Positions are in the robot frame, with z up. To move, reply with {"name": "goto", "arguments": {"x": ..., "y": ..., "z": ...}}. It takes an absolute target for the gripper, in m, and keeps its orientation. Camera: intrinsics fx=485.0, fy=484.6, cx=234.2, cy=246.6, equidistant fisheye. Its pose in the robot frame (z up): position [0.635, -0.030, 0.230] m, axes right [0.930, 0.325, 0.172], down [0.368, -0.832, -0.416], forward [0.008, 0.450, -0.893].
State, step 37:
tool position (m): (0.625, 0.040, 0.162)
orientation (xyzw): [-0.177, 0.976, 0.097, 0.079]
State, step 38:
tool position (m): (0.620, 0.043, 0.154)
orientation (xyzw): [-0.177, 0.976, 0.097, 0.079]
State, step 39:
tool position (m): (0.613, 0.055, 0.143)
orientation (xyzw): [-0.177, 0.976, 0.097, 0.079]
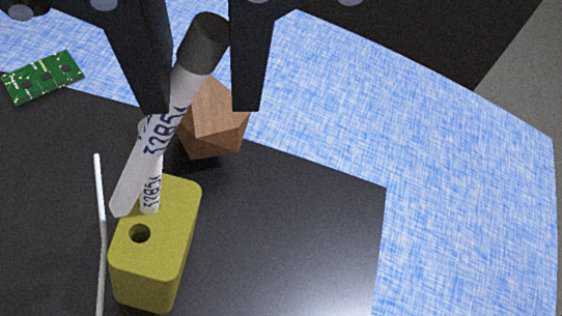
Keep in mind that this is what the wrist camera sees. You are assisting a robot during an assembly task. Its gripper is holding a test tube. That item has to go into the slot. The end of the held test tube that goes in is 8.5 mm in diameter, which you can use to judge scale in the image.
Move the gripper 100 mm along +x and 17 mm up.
{"name": "goto", "arguments": {"x": 0.713, "y": 0.055, "z": 0.160}}

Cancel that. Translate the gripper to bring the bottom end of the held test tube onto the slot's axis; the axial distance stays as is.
{"name": "goto", "arguments": {"x": 0.620, "y": 0.061, "z": 0.143}}

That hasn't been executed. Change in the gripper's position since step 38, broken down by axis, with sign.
(-0.007, 0.012, -0.011)

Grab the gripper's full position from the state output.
(0.613, 0.055, 0.143)
